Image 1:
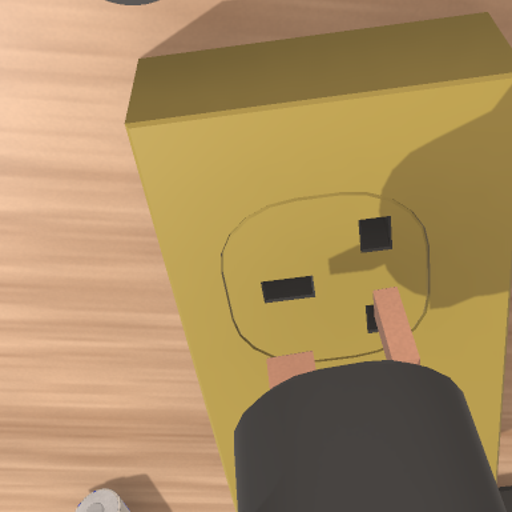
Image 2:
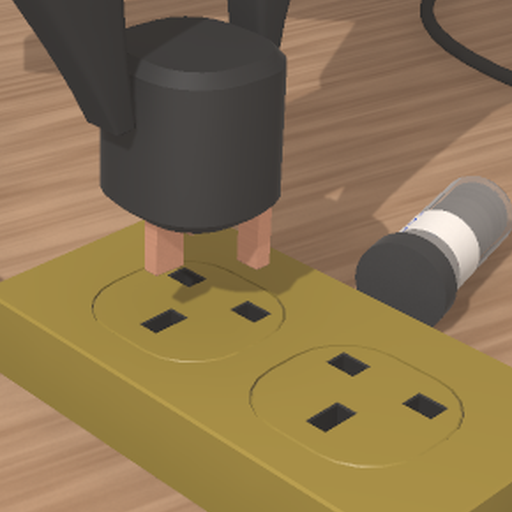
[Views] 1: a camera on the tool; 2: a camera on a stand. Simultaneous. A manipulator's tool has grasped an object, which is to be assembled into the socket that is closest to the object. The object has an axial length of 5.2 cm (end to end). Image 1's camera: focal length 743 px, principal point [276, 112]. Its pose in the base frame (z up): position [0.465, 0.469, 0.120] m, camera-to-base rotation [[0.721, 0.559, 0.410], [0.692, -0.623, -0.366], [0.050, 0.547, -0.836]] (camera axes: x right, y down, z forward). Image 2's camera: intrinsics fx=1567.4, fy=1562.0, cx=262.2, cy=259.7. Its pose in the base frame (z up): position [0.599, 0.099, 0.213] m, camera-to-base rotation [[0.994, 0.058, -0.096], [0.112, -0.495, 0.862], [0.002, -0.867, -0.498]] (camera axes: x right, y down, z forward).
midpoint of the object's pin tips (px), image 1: [333, 352]
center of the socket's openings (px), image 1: [328, 284]
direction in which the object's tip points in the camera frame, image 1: [-0.10, -0.54, 0.84]
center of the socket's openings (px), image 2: [188, 308]
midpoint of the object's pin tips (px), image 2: [188, 258]
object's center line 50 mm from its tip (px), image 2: [193, 50]
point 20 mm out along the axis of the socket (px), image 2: [186, 233]
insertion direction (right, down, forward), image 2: [0.00, 0.87, 0.50]
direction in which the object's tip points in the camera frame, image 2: [-0.04, 0.88, 0.47]
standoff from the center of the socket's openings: 14 mm
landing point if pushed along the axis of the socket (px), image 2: [190, 312]
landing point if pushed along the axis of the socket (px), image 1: [324, 290]

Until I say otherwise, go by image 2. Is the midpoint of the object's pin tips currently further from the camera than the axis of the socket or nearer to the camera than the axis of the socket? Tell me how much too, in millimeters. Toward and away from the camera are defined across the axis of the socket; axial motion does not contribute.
nearer, 2 mm

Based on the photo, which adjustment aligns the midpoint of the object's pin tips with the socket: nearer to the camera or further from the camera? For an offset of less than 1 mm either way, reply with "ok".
further

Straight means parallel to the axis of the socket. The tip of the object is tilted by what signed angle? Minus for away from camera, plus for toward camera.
+2°

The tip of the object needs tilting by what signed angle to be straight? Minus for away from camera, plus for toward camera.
-2°

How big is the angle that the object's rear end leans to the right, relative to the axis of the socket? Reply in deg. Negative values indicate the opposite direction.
2

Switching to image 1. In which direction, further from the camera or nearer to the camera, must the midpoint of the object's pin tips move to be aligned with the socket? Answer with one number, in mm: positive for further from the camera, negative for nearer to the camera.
-2
